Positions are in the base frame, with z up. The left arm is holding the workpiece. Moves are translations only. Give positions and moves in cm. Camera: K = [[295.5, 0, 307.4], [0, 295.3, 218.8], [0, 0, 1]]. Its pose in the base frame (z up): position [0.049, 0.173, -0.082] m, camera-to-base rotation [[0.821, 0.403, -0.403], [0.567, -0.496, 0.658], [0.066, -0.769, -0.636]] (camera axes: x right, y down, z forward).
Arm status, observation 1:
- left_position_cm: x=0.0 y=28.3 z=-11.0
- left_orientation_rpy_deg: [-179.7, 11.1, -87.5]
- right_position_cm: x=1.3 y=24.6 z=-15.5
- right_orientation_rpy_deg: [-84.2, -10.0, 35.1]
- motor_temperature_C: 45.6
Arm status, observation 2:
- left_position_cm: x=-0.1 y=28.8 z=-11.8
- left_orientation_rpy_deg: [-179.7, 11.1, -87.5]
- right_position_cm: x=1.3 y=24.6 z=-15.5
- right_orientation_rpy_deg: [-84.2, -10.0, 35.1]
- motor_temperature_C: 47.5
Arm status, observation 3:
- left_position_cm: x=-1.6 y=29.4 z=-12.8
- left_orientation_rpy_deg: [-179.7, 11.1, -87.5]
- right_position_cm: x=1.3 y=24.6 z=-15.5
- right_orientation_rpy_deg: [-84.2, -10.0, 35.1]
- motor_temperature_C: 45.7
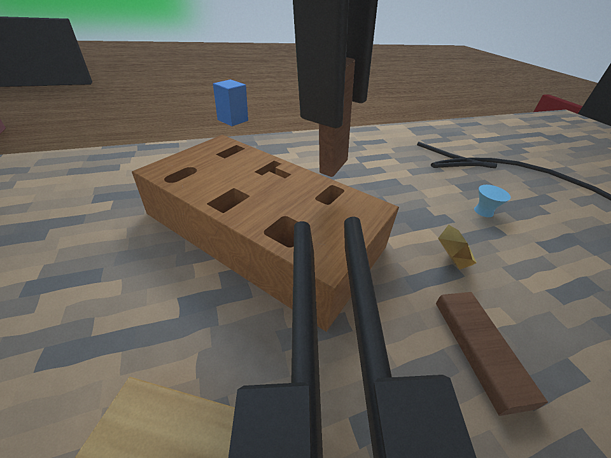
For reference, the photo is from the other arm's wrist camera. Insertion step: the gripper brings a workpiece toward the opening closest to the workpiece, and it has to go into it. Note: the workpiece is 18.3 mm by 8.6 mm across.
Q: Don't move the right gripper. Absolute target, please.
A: x=1.3 y=24.6 z=-15.5
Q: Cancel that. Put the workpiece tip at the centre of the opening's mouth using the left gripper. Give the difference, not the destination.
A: x=0.1 y=-0.1 z=-1.8
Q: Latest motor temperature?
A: 45.7 C
